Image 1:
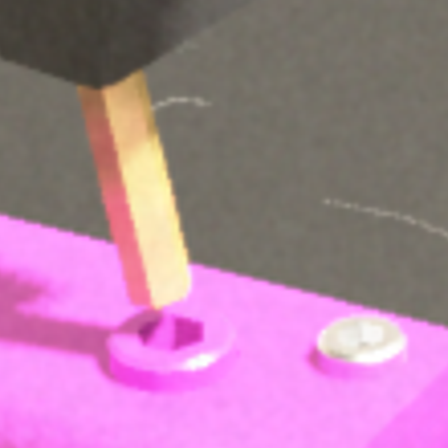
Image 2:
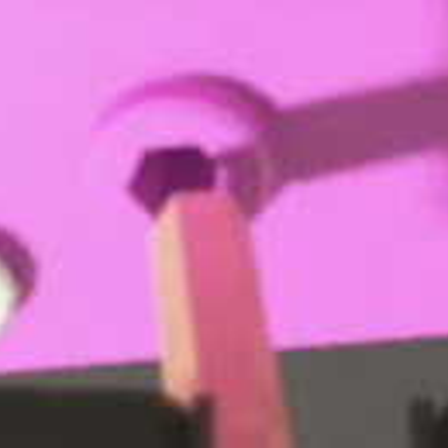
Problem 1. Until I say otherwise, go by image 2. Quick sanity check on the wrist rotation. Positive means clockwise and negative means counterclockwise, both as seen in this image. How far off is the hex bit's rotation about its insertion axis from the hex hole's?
8°
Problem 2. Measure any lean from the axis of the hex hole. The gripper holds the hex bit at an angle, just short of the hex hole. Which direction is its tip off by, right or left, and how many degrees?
Left, 9 degrees
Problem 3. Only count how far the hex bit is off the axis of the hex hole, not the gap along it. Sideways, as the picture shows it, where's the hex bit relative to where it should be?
Too far right
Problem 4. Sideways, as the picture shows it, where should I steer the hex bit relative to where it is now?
Further left
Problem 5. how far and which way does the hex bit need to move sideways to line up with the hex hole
1.1 mm left
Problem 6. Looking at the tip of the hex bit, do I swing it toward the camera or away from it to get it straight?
Toward
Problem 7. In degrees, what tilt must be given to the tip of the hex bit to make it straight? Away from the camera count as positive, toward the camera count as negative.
-3°
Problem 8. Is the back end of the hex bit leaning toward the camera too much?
Yes
